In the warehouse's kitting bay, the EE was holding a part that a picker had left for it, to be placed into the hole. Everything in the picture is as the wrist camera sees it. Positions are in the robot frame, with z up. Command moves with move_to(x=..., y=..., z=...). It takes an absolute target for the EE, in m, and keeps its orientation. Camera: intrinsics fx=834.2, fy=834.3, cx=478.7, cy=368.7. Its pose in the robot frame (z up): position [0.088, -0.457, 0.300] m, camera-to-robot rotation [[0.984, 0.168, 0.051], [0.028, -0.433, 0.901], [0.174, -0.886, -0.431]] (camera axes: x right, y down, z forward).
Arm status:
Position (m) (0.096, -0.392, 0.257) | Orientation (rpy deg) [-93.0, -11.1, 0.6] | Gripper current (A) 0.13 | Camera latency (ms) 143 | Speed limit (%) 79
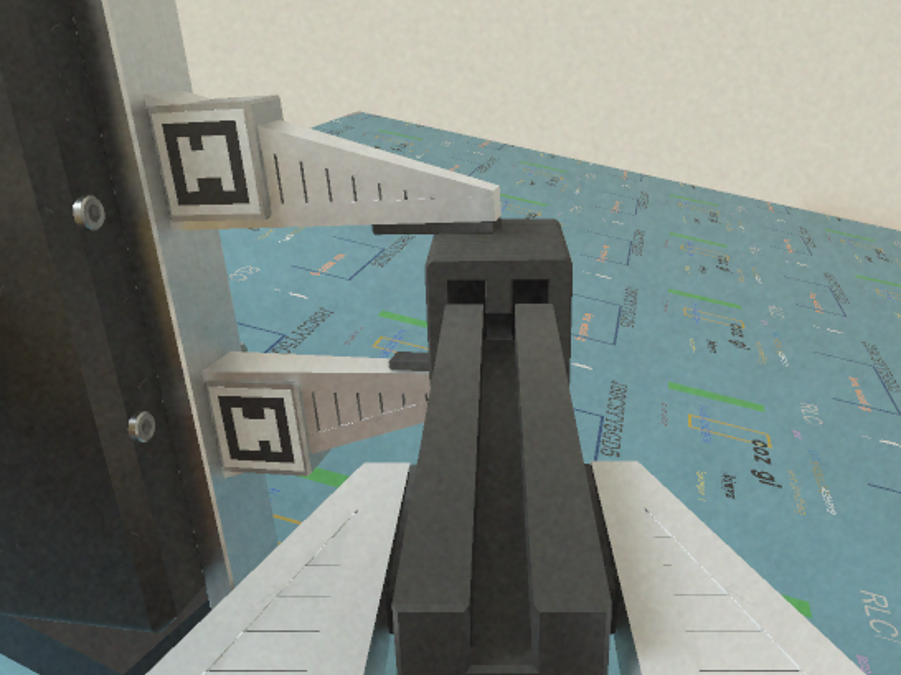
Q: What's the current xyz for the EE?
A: (0.096, -0.392, 0.257)
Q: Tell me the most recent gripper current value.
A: 0.13 A
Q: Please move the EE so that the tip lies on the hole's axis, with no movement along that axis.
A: move_to(x=0.096, y=-0.392, z=0.257)
